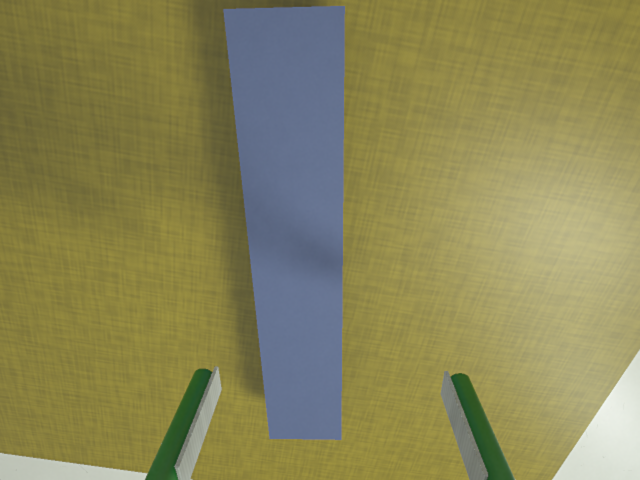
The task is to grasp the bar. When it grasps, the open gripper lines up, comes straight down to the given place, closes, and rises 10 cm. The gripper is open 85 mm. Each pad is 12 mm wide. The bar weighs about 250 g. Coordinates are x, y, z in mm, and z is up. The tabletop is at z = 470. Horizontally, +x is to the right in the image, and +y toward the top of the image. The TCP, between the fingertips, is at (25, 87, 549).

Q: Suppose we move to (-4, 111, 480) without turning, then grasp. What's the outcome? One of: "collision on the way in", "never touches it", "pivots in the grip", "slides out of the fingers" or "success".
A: success

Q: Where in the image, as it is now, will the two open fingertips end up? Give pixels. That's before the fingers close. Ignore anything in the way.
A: (197, 244) and (357, 246)

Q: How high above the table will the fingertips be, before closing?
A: 10 mm
